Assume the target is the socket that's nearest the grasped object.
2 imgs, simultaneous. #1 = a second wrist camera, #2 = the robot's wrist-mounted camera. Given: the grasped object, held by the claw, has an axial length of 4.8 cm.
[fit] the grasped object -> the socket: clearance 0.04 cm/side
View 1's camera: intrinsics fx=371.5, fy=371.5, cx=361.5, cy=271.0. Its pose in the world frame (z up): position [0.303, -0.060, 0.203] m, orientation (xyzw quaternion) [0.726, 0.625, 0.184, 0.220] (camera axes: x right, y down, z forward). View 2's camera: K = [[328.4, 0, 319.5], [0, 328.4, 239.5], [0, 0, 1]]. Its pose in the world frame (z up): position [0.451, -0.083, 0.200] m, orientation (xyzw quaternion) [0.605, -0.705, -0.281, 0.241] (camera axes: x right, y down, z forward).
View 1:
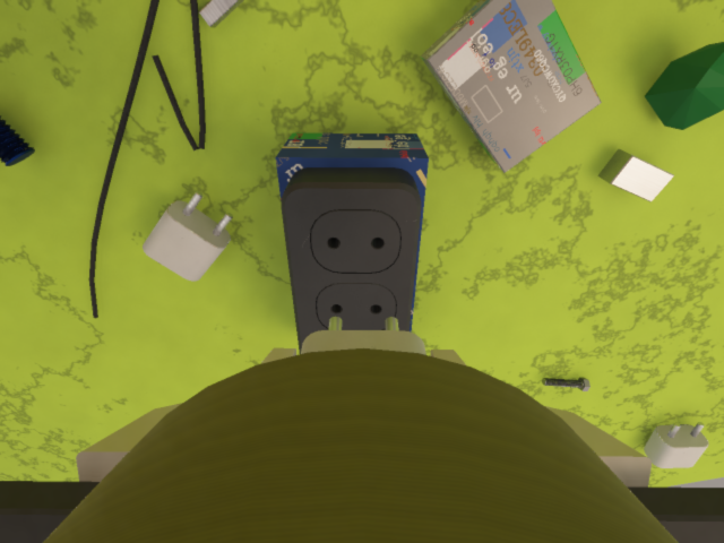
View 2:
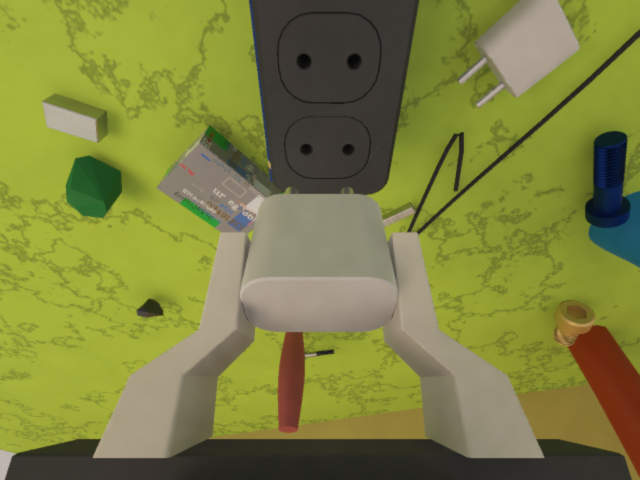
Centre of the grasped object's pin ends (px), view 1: [363, 320]
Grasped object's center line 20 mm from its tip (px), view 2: [319, 229]
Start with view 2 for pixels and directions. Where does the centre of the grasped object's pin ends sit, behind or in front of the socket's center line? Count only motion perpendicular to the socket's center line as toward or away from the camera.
In front
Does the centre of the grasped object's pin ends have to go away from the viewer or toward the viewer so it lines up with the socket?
Away
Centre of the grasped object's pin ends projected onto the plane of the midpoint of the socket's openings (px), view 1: [364, 257]
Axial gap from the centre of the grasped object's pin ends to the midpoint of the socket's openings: 42 mm
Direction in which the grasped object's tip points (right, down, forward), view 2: [0.00, -0.69, 0.73]
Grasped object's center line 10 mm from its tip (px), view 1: [363, 341]
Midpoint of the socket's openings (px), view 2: [327, 149]
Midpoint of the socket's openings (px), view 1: [355, 243]
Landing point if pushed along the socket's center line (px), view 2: [319, 135]
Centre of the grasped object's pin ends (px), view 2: [319, 191]
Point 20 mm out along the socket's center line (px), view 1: [354, 268]
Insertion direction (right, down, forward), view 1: [0.01, -0.55, 0.84]
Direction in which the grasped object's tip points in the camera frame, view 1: [0.01, -0.55, 0.84]
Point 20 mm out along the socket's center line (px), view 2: [328, 173]
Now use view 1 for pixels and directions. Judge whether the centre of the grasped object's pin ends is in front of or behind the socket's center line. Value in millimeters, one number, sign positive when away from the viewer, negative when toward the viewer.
+7
